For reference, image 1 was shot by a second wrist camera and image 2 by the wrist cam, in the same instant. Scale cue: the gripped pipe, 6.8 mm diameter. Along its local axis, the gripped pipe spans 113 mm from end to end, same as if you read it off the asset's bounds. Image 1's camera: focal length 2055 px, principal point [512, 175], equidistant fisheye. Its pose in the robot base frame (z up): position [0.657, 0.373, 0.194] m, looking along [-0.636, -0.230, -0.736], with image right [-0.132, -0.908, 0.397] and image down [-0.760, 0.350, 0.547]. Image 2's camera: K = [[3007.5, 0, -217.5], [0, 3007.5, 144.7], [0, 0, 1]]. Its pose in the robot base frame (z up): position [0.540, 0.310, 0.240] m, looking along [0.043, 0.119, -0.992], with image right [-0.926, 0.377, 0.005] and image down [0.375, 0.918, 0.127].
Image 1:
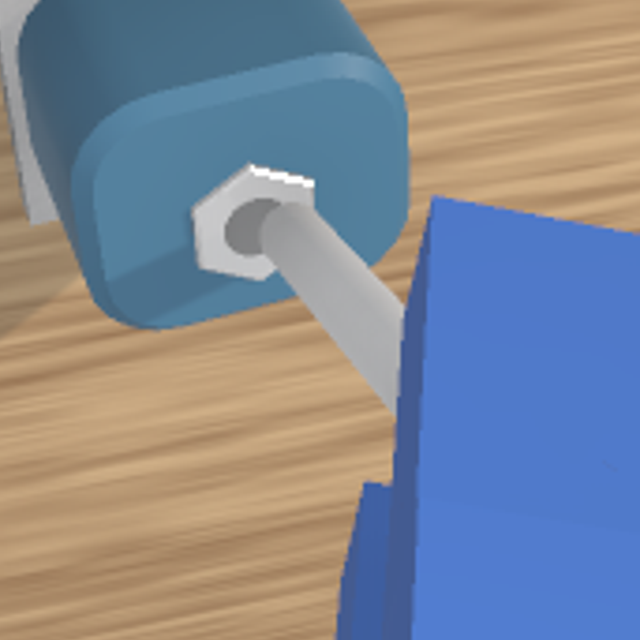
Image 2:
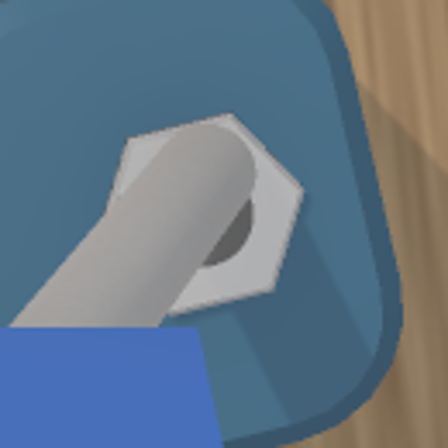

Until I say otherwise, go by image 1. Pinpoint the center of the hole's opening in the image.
[257, 227]

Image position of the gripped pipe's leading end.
[291, 234]

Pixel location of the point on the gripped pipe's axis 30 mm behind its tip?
[368, 323]

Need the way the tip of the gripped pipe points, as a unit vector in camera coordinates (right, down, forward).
[-0.33, -0.24, 0.92]

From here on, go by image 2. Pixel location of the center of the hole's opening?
[201, 216]

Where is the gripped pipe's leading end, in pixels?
[207, 171]

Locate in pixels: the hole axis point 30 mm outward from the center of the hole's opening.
[273, 291]

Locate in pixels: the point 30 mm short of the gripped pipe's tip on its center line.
[105, 300]

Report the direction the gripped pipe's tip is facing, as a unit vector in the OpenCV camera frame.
[0.33, -0.25, 0.91]

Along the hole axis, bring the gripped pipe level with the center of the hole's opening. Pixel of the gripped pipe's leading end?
[204, 168]

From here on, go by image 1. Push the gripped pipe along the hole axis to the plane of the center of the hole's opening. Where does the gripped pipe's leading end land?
[287, 226]

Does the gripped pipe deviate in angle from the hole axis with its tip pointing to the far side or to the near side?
Far side

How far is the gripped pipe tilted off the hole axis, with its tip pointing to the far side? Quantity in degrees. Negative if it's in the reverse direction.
21

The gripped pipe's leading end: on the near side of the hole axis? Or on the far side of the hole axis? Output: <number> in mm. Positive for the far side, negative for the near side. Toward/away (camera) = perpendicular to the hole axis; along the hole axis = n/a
2
